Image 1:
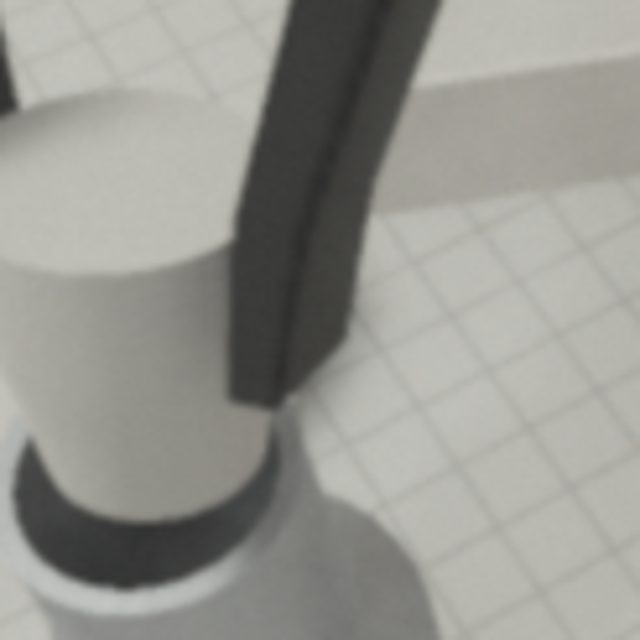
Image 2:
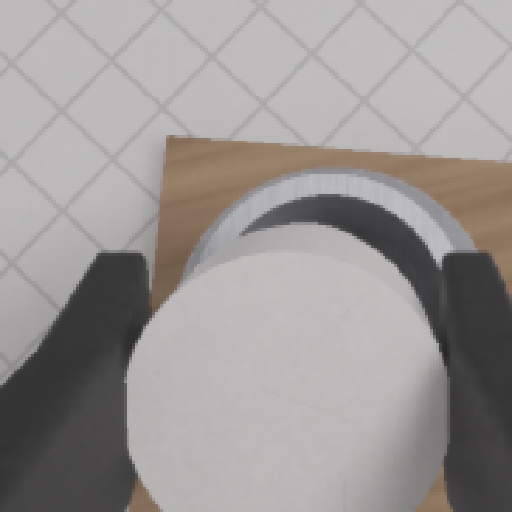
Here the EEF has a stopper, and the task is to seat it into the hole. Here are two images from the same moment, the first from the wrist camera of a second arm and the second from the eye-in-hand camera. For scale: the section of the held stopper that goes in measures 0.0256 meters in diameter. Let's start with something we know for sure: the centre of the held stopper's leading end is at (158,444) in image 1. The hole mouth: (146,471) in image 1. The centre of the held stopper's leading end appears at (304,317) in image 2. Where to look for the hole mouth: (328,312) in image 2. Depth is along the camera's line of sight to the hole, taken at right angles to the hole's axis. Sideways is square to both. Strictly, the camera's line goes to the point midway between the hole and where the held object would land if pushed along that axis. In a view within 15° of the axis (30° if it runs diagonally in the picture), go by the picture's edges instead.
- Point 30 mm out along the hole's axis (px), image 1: (54,296)
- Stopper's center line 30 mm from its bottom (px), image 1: (116,187)
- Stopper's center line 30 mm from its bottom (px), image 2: (288,408)
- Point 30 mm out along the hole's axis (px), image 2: (321,296)
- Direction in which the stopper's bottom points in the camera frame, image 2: [0.01, -0.17, 0.99]
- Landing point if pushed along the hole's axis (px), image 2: (306,319)
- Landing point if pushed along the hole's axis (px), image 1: (172,471)
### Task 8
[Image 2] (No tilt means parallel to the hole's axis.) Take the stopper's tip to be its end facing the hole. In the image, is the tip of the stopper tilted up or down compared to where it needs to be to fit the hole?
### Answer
up
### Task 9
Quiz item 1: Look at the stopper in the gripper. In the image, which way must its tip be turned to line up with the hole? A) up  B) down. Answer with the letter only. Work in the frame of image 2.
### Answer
B
